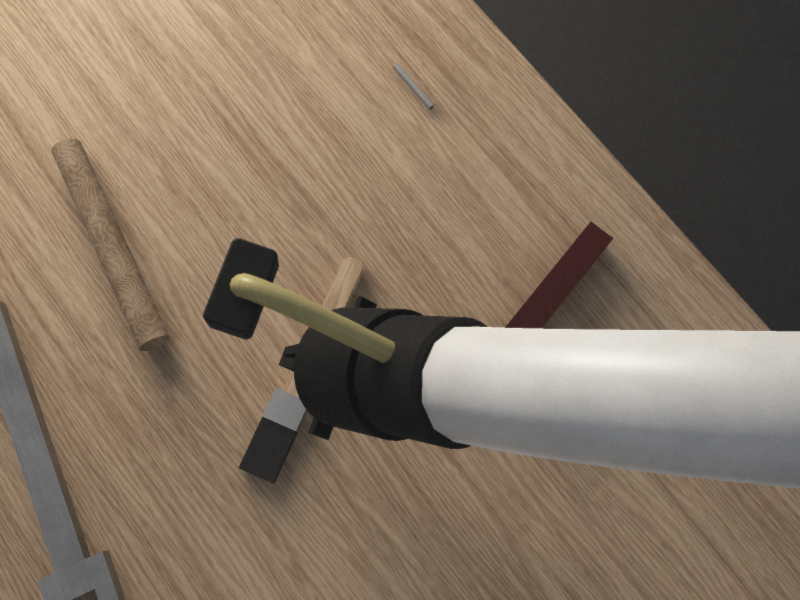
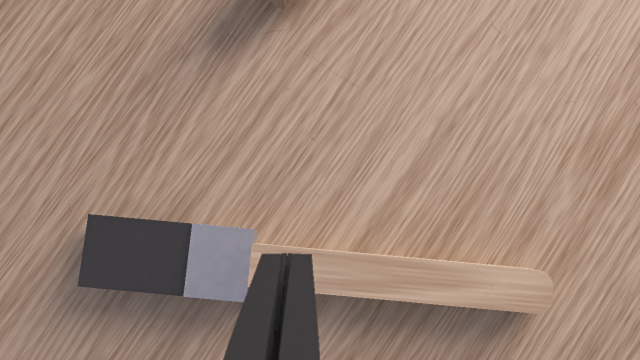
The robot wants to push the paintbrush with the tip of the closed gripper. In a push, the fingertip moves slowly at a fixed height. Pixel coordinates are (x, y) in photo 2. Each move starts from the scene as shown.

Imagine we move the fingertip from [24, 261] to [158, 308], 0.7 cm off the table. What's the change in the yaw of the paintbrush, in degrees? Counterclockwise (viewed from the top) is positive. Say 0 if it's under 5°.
9

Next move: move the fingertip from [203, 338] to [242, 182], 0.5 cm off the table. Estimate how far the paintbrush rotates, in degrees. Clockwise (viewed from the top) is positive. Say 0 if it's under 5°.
29

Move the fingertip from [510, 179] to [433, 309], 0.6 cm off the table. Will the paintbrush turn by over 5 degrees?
Yes.

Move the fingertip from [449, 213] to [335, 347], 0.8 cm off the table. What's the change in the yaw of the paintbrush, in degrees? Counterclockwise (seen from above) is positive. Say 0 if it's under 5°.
-35

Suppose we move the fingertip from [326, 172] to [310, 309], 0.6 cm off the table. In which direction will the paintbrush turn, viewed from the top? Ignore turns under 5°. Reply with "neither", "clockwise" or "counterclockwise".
clockwise
